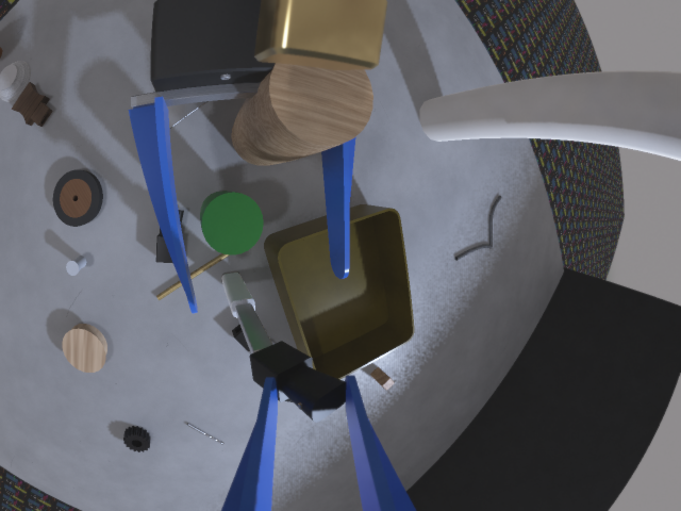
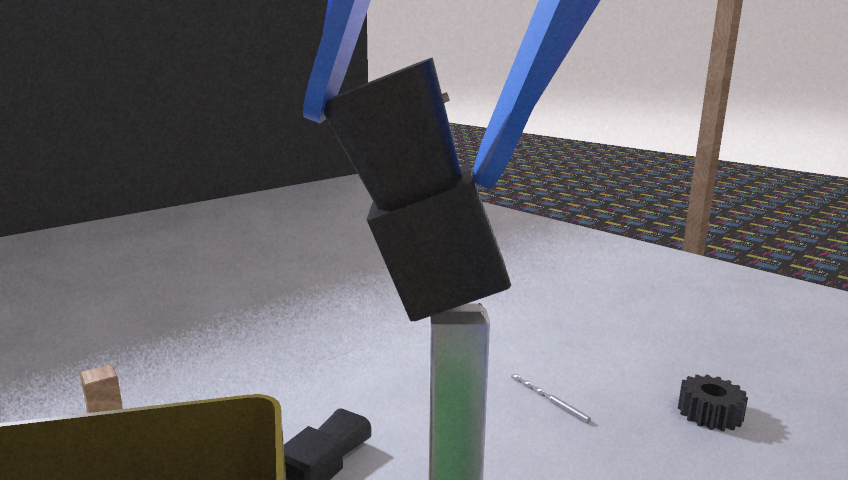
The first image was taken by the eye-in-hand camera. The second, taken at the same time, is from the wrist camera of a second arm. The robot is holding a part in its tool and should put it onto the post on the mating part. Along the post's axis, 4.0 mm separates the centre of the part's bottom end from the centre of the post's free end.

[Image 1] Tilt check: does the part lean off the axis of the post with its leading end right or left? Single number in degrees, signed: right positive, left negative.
-20.7

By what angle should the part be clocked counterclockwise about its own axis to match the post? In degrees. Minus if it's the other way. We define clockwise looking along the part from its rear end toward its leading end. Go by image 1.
+2.3
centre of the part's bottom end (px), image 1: (267, 360)
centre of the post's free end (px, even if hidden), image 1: (265, 356)
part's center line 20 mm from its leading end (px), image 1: (292, 377)
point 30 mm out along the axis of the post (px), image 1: (281, 389)
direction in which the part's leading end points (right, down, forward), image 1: [-0.73, -0.17, 0.67]
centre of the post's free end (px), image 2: (459, 307)
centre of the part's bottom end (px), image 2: (459, 289)
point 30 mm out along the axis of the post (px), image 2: (463, 169)
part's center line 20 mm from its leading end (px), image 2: (425, 204)
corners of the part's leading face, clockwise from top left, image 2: (412, 290), (503, 258), (512, 288), (410, 323)
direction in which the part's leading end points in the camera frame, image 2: [0.36, 0.89, 0.29]
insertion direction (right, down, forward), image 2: [-0.01, 0.95, 0.31]
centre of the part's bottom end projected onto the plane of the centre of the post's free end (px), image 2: (458, 307)
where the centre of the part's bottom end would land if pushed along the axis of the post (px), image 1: (266, 356)
